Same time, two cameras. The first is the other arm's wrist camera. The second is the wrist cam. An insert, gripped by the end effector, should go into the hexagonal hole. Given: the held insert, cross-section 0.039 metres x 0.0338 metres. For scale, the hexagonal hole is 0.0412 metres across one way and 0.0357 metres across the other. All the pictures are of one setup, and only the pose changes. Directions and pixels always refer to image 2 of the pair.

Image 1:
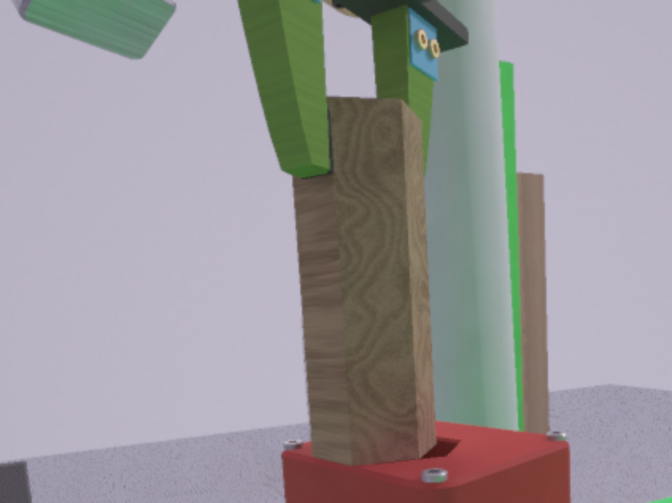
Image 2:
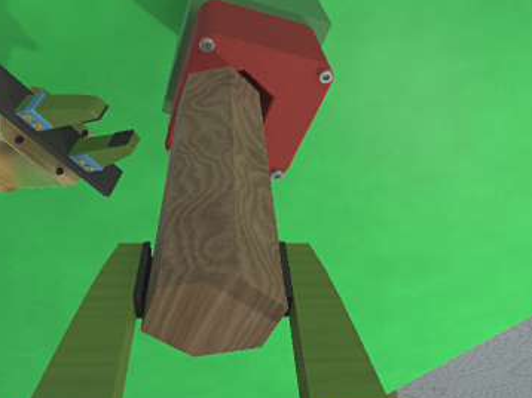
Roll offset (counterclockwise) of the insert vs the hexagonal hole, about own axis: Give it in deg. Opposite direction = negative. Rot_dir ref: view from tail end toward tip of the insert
-1
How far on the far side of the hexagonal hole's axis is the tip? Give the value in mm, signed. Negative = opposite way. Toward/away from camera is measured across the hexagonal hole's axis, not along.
-4
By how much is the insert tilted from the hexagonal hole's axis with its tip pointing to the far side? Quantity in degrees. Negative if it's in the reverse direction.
0
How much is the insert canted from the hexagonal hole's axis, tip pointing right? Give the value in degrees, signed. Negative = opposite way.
0
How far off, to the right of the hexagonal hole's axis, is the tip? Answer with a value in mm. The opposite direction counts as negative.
-6
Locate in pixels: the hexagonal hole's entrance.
[230, 106]
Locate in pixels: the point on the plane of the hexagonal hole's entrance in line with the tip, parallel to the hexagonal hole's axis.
[218, 99]
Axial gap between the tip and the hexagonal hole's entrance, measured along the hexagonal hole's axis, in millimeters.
0 mm

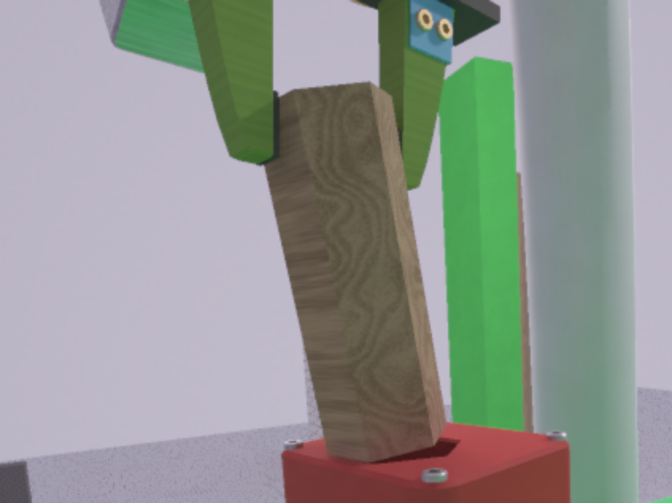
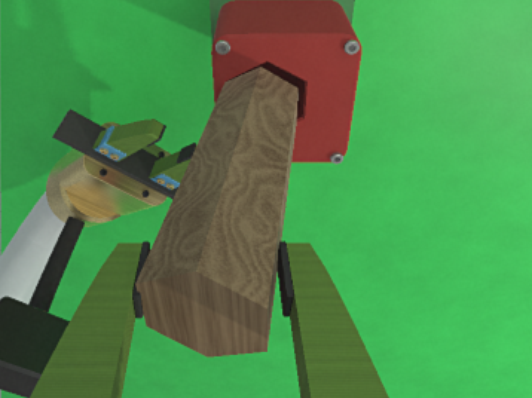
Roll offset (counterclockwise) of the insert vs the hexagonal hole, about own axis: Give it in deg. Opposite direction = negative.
1
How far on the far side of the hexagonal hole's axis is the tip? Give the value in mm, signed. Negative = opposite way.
-1
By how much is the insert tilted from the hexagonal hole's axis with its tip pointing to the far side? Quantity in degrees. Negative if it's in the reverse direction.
1
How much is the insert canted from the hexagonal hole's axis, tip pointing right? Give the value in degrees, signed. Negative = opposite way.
9
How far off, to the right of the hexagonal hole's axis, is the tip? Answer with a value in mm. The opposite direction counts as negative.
-3
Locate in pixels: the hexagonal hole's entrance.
[266, 100]
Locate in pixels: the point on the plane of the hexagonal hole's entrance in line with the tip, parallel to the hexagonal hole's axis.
[260, 99]
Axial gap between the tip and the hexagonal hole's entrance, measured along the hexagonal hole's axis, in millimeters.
3 mm

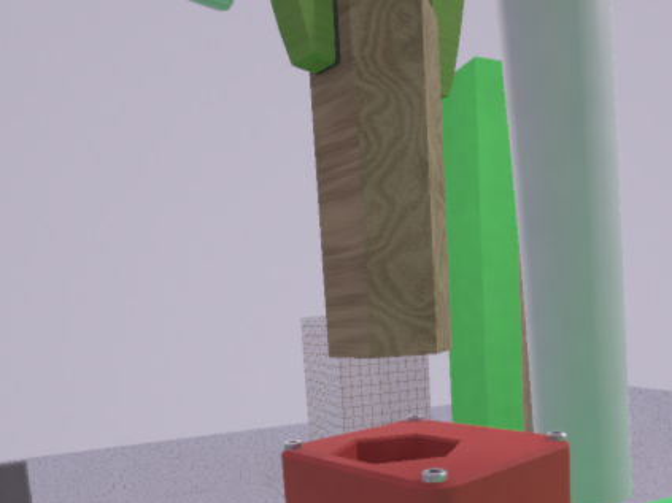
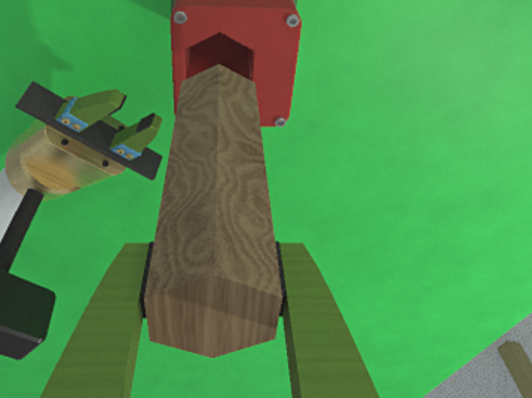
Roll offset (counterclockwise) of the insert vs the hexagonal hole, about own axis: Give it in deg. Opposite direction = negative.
0
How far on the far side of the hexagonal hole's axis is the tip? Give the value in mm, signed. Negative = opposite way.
0
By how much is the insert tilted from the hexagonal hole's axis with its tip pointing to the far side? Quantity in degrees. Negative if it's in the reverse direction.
0
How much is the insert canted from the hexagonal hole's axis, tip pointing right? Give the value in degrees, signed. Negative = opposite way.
0
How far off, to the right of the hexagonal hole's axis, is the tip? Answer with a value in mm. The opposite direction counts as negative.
0
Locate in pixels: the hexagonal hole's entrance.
[218, 67]
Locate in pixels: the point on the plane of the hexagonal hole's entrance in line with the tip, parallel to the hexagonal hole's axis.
[218, 67]
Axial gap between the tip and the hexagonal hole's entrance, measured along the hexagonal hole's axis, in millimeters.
30 mm
